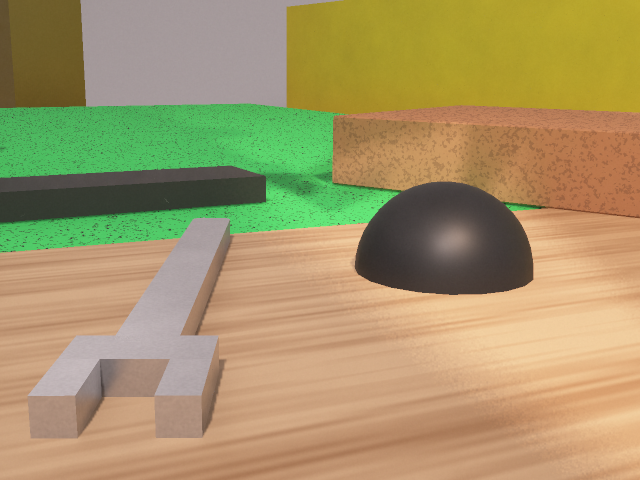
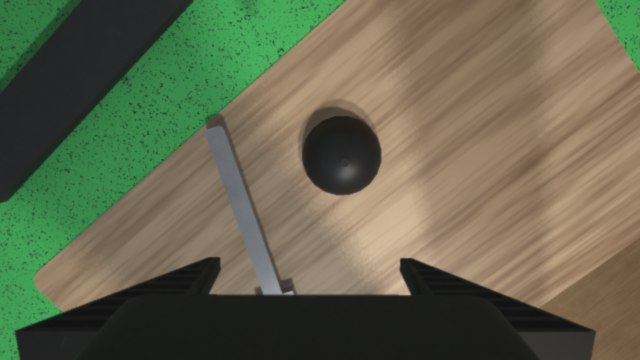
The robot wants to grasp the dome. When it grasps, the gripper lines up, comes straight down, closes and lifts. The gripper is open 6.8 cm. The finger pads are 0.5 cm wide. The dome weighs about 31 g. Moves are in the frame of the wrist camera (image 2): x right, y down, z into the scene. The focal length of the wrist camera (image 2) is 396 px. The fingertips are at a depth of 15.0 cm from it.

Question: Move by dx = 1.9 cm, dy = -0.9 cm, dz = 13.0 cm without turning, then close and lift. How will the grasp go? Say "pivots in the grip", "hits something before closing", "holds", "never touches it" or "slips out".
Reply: never touches it
